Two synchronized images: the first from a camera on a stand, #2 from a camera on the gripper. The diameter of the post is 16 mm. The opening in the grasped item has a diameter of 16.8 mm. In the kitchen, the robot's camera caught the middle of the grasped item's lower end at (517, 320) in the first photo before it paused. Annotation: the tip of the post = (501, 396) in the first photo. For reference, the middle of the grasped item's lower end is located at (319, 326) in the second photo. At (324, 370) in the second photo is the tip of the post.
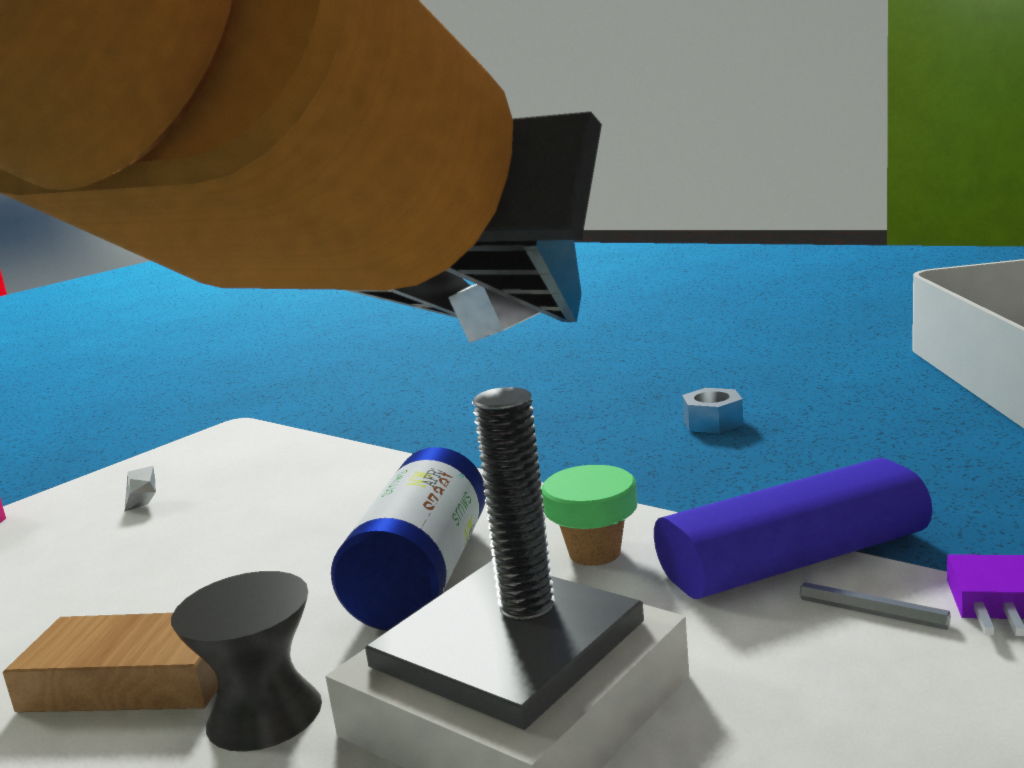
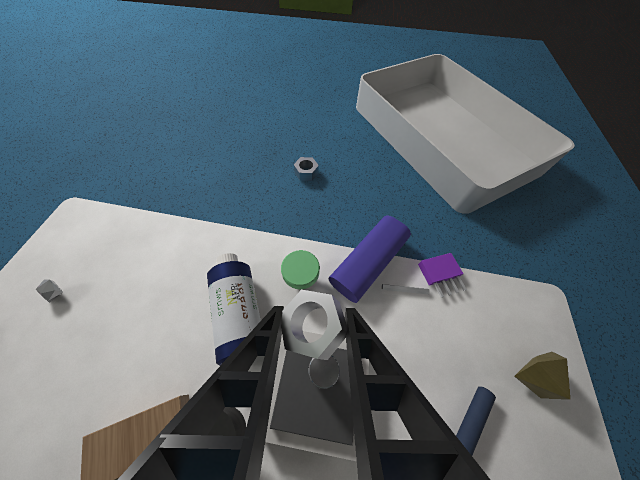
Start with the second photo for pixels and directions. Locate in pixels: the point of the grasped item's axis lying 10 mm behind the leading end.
(311, 322)
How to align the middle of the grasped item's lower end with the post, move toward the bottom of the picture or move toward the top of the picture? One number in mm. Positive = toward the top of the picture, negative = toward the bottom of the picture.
-17.7
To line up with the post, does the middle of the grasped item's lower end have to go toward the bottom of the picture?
Yes
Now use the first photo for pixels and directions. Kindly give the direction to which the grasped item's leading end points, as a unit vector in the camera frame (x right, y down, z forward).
[0.41, 0.90, 0.12]
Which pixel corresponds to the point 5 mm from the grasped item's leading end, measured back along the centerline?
(510, 303)
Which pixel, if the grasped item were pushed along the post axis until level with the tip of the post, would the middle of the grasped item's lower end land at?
(523, 375)
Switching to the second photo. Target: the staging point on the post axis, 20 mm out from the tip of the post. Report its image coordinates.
(326, 368)
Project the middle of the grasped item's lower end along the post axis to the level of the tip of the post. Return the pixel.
(318, 332)
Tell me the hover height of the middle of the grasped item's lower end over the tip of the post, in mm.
15.7
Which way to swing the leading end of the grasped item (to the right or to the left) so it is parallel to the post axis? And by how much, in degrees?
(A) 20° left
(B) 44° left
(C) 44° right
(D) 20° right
A
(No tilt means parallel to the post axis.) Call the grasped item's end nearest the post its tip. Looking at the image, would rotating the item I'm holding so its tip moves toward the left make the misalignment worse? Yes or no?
No
